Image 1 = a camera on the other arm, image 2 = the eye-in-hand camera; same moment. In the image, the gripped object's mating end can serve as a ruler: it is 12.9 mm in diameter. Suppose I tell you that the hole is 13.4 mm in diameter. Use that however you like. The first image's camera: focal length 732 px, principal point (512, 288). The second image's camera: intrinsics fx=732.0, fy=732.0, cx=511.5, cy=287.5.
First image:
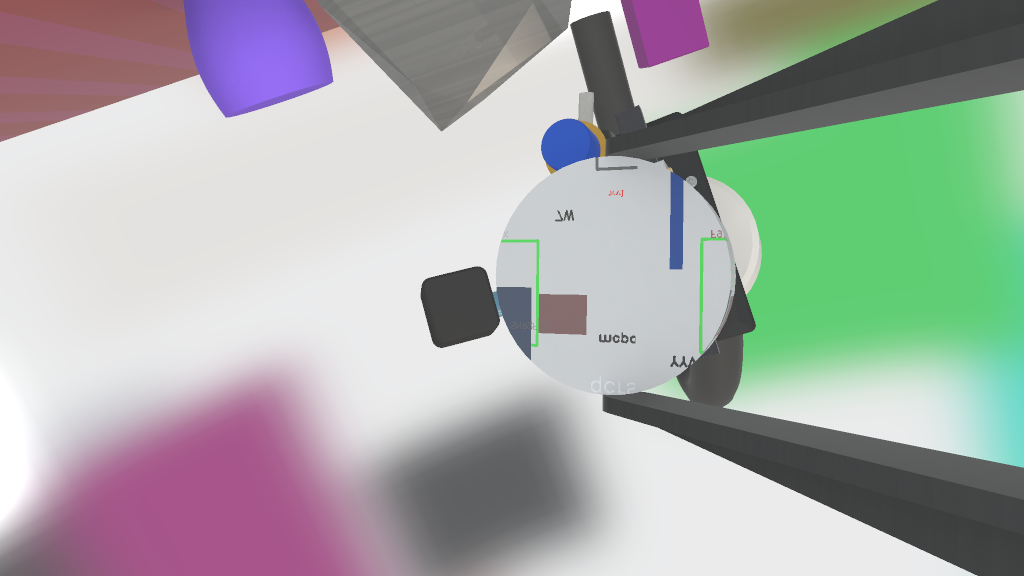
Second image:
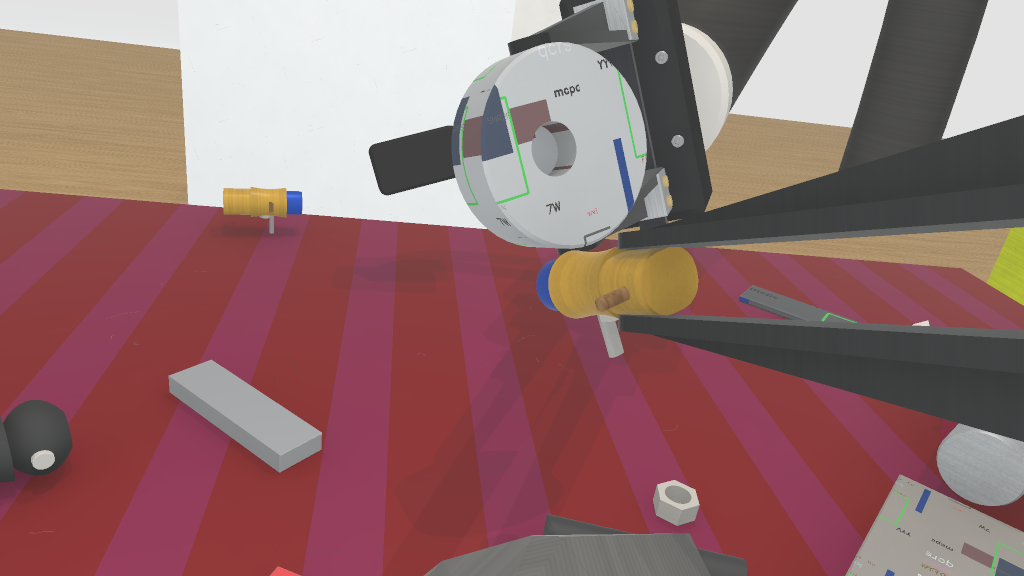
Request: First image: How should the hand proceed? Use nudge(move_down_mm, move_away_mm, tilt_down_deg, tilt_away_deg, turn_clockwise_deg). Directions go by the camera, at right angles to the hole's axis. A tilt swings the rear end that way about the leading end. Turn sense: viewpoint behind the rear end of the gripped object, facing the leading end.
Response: nudge(27.6, -19.0, -4, 3, 0)
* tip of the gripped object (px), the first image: (565, 144)
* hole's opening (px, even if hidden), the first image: (600, 278)
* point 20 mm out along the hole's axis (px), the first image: (618, 278)
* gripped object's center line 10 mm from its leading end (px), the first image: (577, 154)
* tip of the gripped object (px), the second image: (556, 285)
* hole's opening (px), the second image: (554, 149)
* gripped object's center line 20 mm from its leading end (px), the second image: (607, 283)
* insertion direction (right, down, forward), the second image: [-0.52, -0.08, 0.85]
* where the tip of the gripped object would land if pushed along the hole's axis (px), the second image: (555, 284)
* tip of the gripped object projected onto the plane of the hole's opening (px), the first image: (564, 143)
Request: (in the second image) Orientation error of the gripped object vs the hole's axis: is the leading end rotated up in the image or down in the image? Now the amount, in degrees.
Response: down, 5°
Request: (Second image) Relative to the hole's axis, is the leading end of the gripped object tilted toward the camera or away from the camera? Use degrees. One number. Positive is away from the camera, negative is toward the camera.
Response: 0
